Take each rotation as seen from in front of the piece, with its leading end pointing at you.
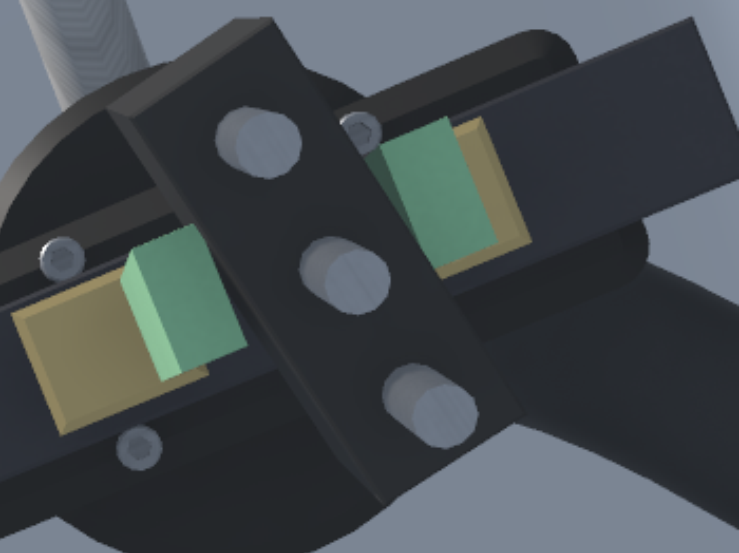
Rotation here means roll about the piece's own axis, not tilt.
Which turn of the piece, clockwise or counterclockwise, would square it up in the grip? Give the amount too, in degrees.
clockwise, 12 degrees
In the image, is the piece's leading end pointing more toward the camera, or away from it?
toward
